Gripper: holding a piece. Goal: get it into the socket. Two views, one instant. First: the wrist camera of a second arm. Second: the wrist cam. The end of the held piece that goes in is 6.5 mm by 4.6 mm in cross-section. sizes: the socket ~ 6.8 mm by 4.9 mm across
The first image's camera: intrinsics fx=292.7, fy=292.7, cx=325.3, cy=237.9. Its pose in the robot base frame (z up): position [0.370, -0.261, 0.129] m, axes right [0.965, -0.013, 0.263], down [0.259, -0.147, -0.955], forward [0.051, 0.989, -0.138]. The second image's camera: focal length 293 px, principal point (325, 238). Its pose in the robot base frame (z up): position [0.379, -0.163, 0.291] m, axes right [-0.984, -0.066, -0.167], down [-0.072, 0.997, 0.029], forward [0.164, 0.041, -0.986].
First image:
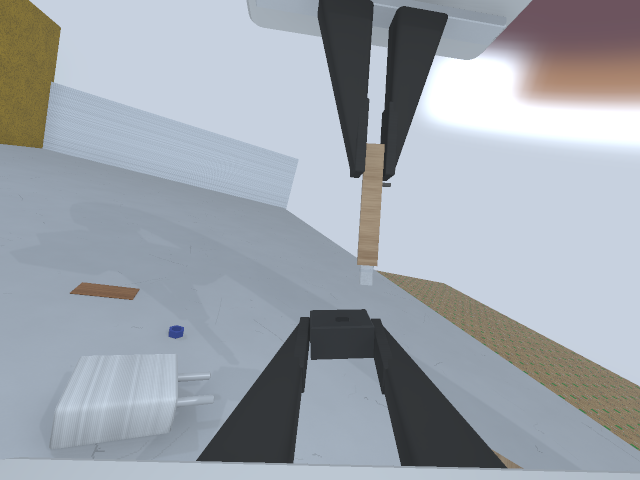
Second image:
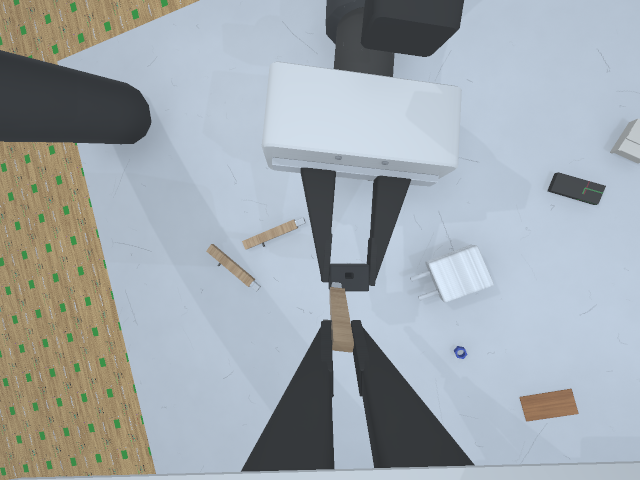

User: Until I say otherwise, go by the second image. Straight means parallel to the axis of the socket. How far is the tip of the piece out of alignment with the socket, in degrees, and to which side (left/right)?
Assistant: 5 degrees, right
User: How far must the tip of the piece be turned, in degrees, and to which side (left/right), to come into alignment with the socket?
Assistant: 5 degrees, left
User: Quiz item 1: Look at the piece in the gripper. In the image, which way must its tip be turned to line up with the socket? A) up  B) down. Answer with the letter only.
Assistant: B
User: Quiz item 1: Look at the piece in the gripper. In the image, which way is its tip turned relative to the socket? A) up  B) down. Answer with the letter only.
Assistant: A
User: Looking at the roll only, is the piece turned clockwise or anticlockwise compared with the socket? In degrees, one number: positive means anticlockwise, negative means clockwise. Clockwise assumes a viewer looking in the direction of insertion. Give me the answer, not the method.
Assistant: -6
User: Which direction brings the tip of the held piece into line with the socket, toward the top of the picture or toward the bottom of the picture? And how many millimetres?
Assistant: 4.3 mm up
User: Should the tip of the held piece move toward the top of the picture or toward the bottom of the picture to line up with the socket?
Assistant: up
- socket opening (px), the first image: (342, 319)
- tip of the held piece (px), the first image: (365, 284)
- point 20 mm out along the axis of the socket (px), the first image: (343, 279)
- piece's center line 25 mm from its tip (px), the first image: (368, 233)
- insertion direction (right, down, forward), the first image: [-0.01, 0.98, 0.18]
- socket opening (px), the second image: (349, 275)
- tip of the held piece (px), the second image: (336, 285)
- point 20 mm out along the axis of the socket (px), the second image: (354, 279)
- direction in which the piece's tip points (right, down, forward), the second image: [-0.01, -0.25, 0.97]
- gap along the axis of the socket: 15.8 mm
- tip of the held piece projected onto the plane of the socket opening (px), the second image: (333, 281)
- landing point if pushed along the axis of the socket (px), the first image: (364, 314)
